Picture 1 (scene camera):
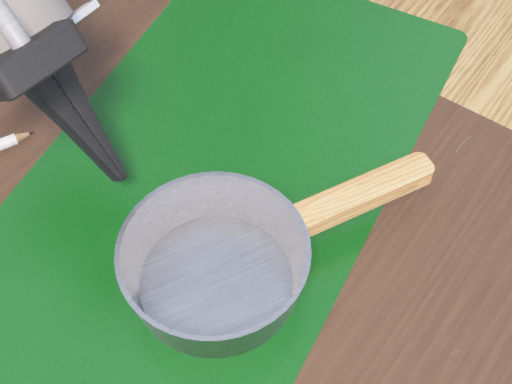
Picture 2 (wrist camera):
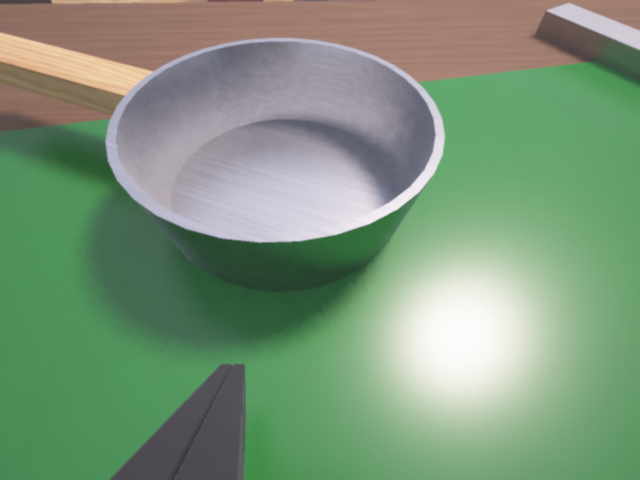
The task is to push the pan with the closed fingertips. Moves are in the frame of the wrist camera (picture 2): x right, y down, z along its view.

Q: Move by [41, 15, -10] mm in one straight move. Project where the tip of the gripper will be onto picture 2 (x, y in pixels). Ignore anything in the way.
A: [384, 465]

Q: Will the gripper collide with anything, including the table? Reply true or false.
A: false

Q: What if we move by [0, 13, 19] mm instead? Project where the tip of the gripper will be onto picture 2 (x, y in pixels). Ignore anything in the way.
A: [247, 405]

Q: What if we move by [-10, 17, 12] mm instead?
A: [210, 427]

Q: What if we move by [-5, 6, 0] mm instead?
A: [217, 411]

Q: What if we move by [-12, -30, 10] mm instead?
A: [202, 279]
